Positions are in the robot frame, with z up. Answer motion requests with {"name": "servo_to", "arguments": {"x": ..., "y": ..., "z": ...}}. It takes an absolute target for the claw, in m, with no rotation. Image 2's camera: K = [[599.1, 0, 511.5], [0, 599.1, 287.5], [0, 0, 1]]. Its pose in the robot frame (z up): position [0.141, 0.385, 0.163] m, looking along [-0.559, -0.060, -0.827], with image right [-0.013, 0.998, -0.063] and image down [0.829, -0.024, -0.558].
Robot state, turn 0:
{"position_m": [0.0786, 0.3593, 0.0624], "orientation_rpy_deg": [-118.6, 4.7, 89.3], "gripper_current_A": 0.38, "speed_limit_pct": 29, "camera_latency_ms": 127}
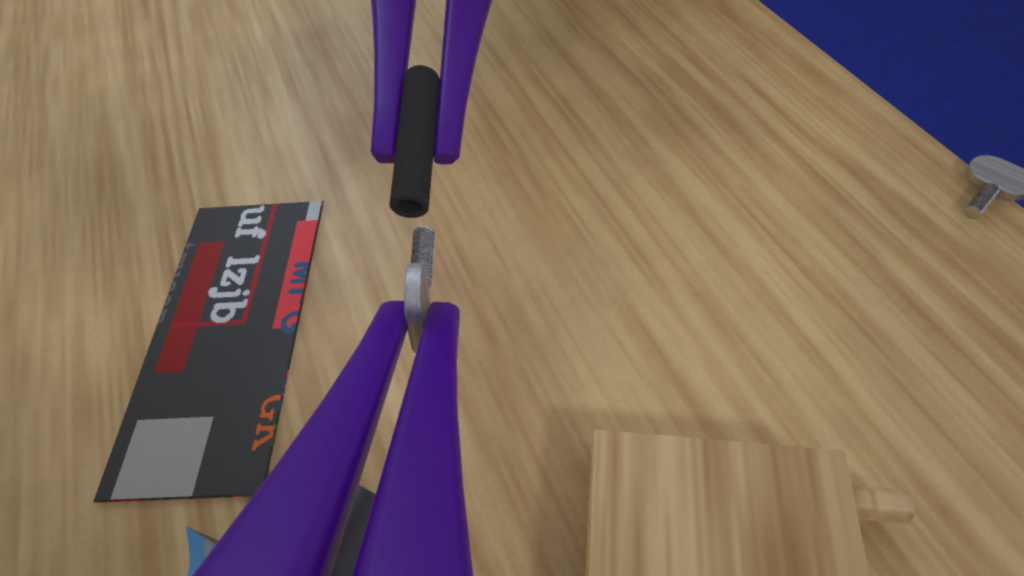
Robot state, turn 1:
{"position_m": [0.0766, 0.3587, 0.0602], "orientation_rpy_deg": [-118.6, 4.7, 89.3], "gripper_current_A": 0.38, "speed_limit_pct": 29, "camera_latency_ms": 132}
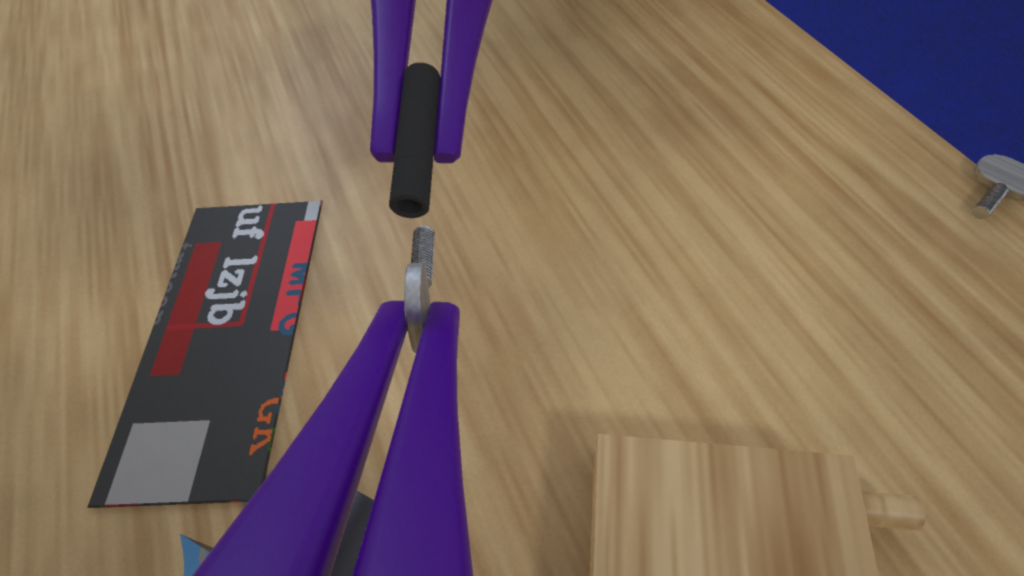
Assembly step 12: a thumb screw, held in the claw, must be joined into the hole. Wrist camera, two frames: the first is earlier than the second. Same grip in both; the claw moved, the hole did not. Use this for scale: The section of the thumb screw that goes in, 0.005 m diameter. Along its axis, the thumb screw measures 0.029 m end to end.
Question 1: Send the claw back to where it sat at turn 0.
{"name": "servo_to", "arguments": {"x": 0.0786, "y": 0.3593, "z": 0.0624}}
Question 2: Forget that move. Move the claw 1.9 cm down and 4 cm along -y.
{"name": "servo_to", "arguments": {"x": 0.0766, "y": 0.3187, "z": 0.0412}}
